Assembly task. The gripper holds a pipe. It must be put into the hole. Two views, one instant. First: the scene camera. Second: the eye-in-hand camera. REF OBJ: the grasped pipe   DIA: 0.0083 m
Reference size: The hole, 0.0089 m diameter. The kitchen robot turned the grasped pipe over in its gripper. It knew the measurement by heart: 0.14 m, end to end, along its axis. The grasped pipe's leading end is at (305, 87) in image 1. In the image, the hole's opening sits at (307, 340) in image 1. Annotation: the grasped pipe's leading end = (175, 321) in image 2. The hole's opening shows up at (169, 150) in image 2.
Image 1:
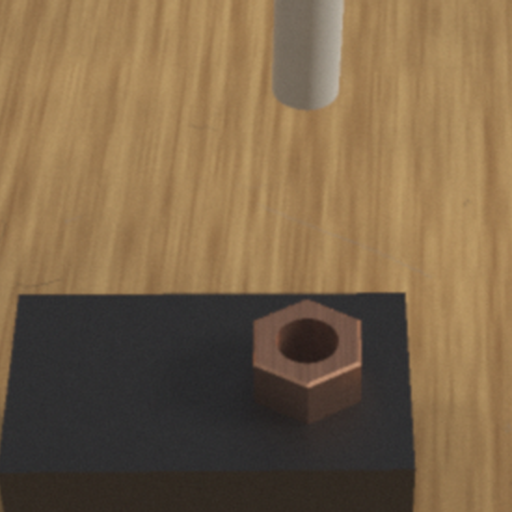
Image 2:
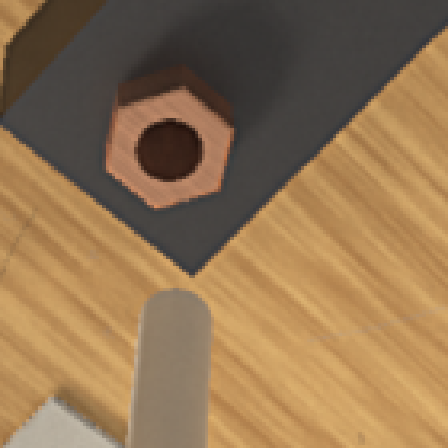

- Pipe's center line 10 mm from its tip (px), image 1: (307, 24)
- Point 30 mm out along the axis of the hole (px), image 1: (306, 178)
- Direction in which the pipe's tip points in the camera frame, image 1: [-0.06, 0.63, 0.77]
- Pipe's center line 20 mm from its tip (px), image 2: (169, 415)
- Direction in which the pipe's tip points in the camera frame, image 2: [0.05, -0.58, 0.81]
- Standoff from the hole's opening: 44.9 mm
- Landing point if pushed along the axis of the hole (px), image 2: (169, 149)
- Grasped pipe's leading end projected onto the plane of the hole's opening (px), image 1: (306, 341)
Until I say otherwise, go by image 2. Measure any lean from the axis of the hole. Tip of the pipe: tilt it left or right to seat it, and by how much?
Left by 3°
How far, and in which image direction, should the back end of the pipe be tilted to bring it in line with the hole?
3° to the right
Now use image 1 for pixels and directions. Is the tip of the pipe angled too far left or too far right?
Too far left
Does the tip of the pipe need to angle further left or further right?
Further right
